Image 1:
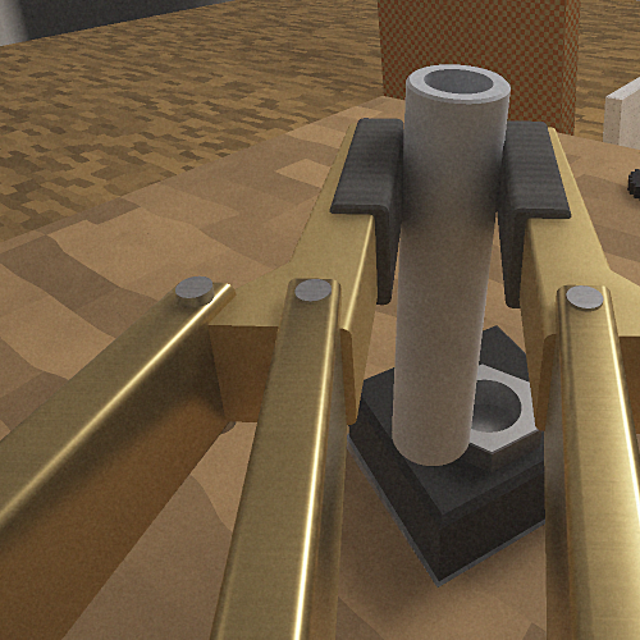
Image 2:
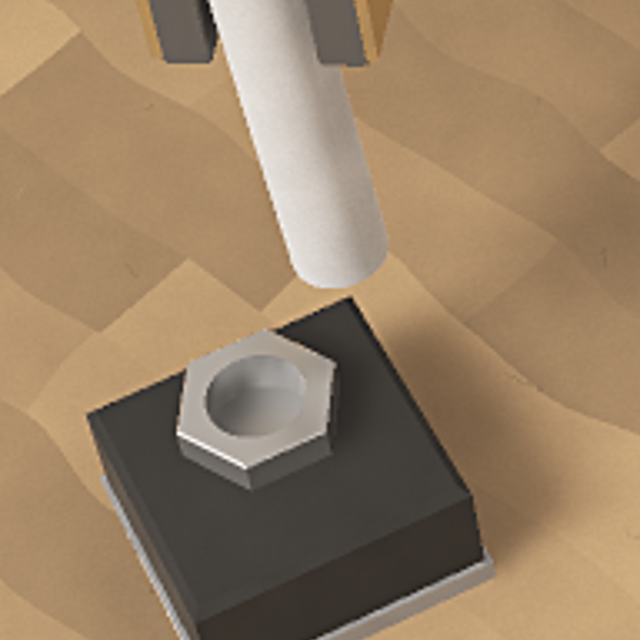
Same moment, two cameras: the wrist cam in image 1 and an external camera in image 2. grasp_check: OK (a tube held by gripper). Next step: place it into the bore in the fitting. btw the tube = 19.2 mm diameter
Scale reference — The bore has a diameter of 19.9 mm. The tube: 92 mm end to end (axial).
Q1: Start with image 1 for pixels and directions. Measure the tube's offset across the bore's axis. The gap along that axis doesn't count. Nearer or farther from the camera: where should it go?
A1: farther

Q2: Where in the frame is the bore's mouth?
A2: [486, 404]

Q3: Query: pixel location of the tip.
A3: [431, 433]

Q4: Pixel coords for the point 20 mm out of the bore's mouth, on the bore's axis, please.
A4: [490, 351]

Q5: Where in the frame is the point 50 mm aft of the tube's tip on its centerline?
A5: [444, 267]

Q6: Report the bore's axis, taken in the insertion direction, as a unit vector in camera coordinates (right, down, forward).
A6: [-0.01, 0.88, 0.48]

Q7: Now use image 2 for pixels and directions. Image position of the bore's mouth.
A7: [255, 396]

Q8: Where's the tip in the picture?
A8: [340, 249]

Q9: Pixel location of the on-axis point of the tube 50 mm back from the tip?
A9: [287, 76]

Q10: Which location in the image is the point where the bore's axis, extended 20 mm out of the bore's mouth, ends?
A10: [238, 332]

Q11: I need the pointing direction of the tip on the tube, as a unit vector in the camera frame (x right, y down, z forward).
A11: [0.16, 0.65, 0.74]

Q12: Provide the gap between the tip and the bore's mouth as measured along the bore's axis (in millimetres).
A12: 15.2 mm

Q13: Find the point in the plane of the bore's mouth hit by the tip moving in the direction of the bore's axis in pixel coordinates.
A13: [351, 299]

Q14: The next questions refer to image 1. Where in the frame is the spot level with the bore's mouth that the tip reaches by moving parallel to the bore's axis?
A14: [430, 475]
